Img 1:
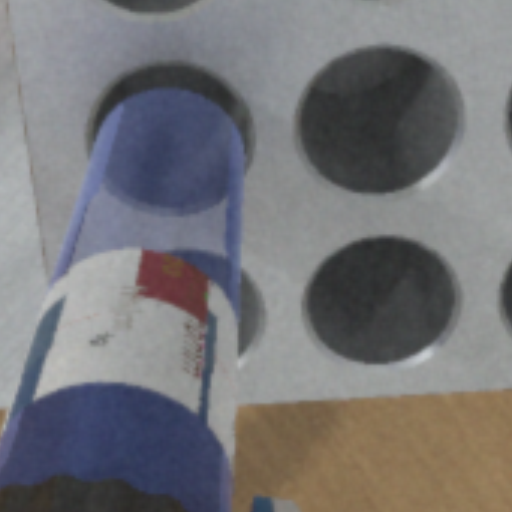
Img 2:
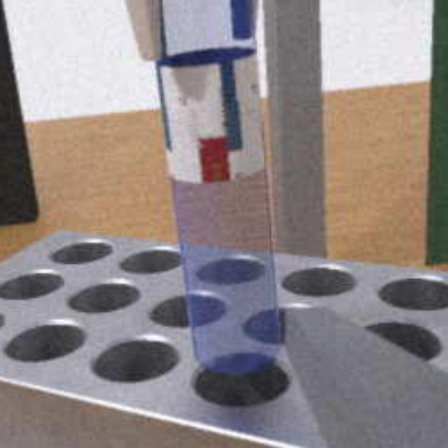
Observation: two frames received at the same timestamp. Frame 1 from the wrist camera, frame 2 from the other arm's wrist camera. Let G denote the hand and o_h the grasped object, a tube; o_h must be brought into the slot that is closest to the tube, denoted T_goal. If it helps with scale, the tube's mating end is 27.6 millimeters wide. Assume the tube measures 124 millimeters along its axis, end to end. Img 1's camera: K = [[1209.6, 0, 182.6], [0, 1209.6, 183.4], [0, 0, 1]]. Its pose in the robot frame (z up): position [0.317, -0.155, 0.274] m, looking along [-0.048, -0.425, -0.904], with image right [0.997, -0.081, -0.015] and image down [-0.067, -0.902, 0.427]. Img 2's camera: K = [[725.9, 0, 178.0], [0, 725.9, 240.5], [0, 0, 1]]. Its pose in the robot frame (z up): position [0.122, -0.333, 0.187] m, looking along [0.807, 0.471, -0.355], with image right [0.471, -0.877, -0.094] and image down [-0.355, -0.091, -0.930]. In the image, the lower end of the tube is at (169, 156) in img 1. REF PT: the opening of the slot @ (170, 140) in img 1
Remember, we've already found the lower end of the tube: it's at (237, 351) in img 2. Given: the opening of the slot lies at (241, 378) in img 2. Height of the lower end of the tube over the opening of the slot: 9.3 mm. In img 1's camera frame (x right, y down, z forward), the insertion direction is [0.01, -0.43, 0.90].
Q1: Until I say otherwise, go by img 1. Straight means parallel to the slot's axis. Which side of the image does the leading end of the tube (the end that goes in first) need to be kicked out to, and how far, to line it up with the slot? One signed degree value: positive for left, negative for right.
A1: 3°
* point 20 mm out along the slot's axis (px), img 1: (167, 185)
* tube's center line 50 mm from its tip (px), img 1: (145, 294)
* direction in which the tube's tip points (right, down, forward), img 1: [0.06, -0.42, 0.90]
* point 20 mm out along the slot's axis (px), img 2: (237, 322)
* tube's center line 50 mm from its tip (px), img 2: (221, 204)
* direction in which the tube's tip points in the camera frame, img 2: [0.12, 0.91, 0.39]
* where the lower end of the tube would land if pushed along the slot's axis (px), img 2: (239, 377)
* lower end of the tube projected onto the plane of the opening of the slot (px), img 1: (171, 137)
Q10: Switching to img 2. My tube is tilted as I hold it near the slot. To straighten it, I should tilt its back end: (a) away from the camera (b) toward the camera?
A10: a
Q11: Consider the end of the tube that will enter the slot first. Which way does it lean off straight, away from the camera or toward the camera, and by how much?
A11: Away from the camera, 2°
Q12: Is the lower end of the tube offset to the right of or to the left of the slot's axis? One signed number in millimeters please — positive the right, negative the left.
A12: -0.6
